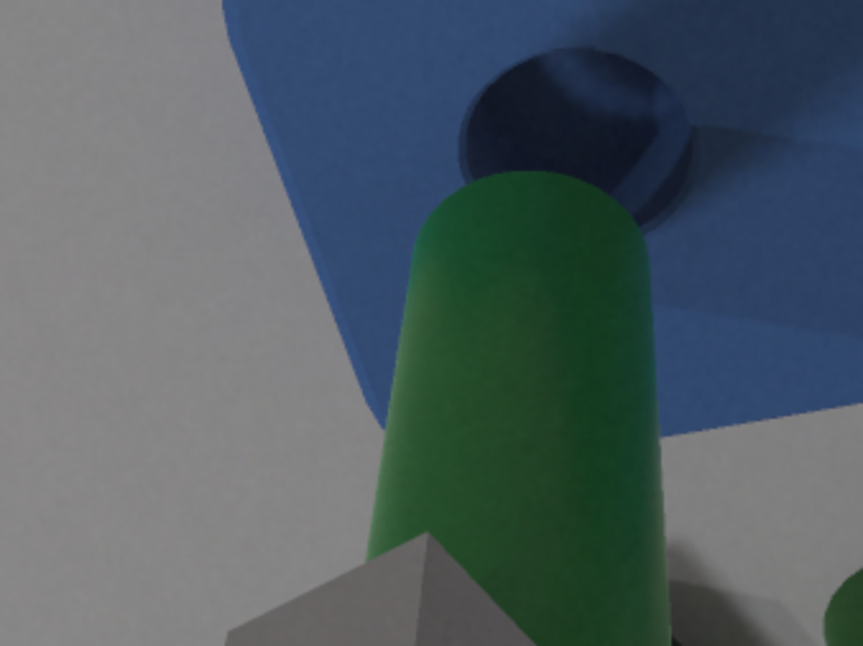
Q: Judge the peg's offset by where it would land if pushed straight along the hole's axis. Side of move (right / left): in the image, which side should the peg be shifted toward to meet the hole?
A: Right
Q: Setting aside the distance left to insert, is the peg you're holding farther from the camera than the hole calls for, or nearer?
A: Farther
